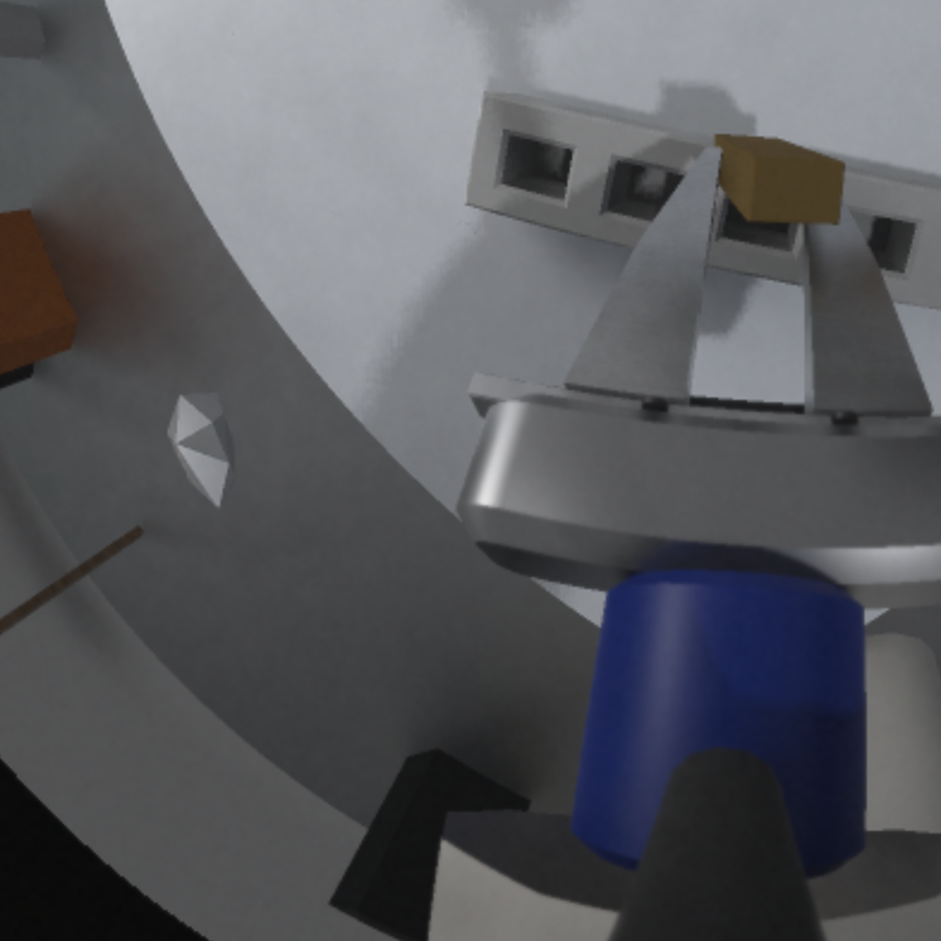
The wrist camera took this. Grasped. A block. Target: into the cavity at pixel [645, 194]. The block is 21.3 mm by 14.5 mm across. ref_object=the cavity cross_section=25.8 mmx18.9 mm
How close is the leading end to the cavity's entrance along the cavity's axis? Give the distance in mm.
Can't tell exactly from nearly end-on: roughly 4 to 26 mm. A look from the side would settle it.

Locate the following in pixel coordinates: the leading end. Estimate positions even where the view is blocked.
(744, 157)

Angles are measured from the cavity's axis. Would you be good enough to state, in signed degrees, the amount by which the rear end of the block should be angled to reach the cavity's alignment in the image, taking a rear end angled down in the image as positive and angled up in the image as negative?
-2°

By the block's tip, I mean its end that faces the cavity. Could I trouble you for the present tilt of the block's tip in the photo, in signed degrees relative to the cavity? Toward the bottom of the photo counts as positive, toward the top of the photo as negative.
-2°

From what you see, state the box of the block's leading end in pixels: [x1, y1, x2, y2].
[713, 135, 776, 178]

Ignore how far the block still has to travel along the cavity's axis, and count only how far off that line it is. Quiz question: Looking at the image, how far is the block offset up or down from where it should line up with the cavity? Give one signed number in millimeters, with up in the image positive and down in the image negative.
+14 mm

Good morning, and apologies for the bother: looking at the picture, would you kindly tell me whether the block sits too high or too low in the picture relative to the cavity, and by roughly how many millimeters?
Too high, by 14 mm

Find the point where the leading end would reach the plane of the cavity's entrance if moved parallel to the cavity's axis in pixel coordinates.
(745, 155)

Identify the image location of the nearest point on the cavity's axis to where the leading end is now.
(641, 197)

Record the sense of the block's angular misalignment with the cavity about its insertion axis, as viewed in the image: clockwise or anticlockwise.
anticlockwise

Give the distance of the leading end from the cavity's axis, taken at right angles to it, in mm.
38 mm
